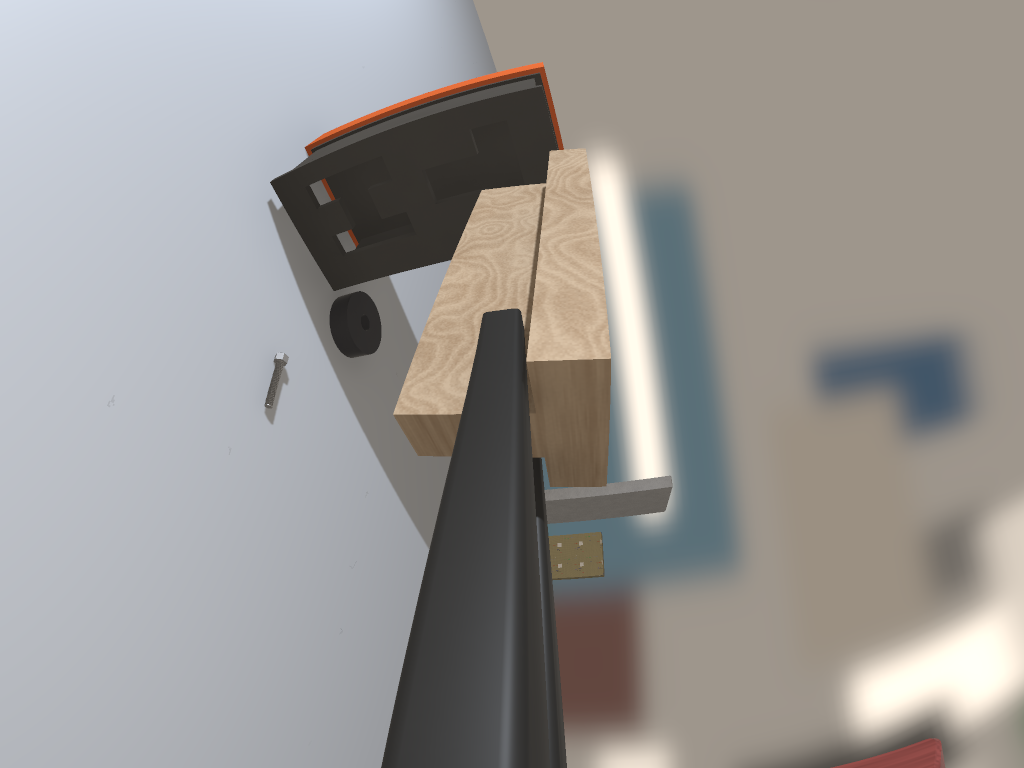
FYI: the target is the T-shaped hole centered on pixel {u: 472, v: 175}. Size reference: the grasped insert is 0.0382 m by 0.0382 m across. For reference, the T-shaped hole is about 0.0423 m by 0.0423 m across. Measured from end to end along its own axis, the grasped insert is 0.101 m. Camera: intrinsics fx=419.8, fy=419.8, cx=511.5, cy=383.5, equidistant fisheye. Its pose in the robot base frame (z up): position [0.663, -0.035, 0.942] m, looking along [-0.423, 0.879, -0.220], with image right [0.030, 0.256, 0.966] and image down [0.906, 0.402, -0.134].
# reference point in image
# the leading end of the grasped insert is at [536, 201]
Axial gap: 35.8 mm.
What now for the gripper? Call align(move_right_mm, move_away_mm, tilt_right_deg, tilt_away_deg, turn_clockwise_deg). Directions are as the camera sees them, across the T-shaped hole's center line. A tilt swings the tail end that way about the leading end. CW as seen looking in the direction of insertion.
align(-26.9, 8.0, 4, 0, -5)
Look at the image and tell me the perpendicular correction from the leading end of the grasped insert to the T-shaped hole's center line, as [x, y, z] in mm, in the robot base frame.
[-1.1, -3.7, -27.8]
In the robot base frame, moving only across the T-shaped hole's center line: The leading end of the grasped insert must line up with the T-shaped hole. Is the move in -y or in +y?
-y
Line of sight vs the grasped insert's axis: 24 degrees
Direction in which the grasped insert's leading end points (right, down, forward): [0.11, -0.75, 0.66]
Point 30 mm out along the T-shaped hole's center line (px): [463, 202]
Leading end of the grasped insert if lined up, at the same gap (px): [460, 208]
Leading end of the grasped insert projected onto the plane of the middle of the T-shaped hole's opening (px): [536, 169]
